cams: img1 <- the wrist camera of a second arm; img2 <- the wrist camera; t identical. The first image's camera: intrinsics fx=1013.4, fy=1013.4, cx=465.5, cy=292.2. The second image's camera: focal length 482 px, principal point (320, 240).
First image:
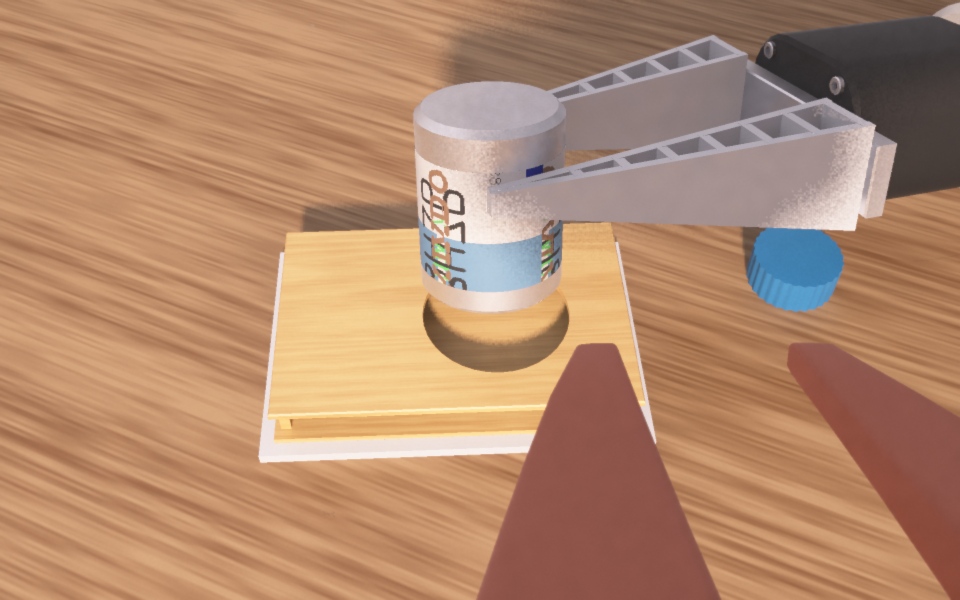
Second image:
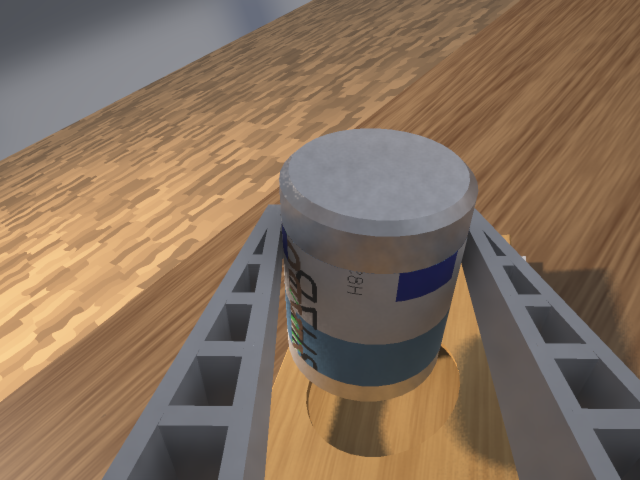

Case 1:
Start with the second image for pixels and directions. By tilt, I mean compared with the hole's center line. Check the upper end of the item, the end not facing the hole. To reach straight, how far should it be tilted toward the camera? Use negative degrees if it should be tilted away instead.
-8°

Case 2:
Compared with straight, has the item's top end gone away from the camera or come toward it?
Toward

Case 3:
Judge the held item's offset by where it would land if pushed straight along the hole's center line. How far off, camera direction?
2.1 mm too far from the camera.

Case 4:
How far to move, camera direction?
2.1 mm toward the camera.

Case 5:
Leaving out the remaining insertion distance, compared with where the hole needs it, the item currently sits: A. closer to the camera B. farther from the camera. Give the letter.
B

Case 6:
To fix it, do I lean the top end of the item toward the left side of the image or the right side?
Left side

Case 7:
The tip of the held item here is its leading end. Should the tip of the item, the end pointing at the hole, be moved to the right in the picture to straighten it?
Yes
